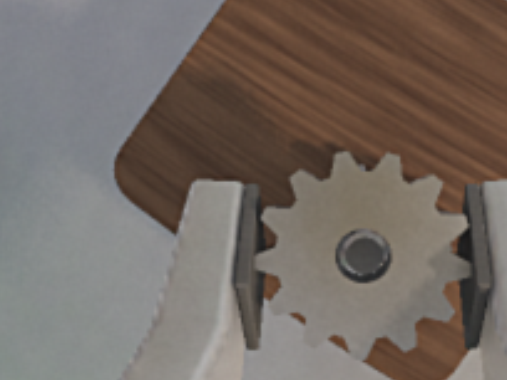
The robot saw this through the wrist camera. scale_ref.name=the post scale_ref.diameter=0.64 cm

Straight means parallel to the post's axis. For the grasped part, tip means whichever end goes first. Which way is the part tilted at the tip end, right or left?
Left
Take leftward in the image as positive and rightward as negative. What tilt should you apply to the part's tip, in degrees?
-3°
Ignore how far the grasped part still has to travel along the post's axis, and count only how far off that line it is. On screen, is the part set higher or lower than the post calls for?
higher
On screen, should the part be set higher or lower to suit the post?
lower
